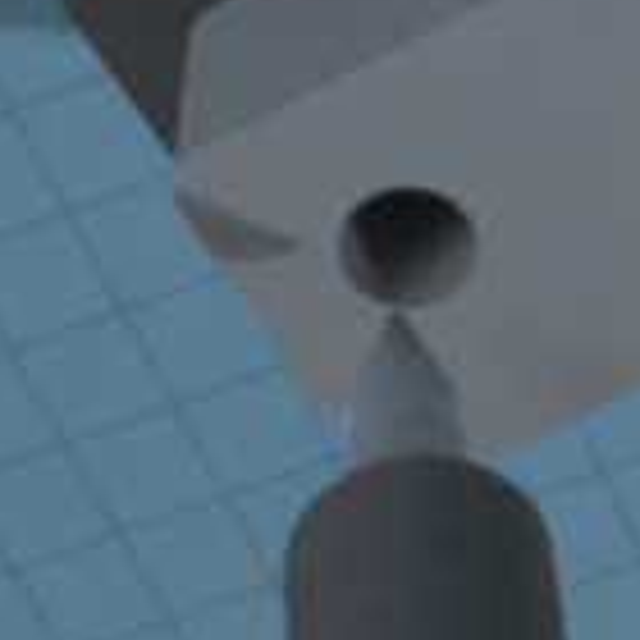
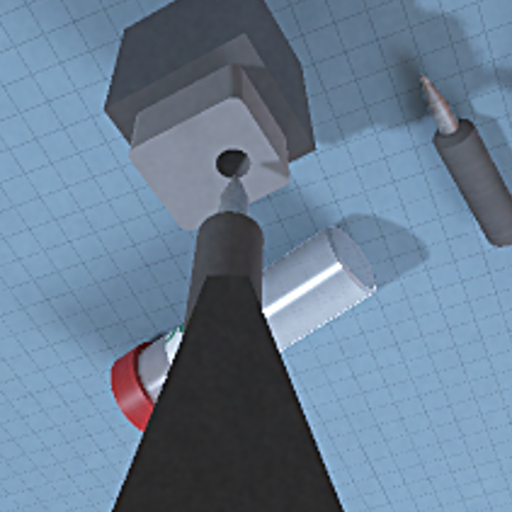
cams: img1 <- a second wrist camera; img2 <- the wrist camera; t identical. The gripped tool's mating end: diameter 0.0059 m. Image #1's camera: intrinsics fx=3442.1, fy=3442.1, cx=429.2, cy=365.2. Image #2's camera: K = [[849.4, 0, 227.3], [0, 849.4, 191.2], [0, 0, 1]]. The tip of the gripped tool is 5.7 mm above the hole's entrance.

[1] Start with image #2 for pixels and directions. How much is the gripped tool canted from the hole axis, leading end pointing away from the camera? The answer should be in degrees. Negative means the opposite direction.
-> 0
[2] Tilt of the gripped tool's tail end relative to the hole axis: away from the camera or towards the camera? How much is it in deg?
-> 0 degrees
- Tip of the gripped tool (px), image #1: (394, 318)
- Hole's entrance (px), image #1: (407, 248)
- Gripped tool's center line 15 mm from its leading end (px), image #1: (411, 489)
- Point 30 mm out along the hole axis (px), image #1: (404, 602)
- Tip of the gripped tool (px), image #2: (236, 176)
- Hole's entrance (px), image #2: (233, 163)
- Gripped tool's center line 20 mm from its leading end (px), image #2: (230, 235)
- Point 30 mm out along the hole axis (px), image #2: (234, 251)
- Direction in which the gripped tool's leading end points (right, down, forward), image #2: [0.06, -0.56, 0.83]
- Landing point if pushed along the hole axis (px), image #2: (236, 161)
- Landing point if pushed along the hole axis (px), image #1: (395, 258)
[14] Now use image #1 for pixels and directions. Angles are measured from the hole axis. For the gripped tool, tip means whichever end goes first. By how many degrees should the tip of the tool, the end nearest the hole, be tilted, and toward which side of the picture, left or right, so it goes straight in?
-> 3° to the right
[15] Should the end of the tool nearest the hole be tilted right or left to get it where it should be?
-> right
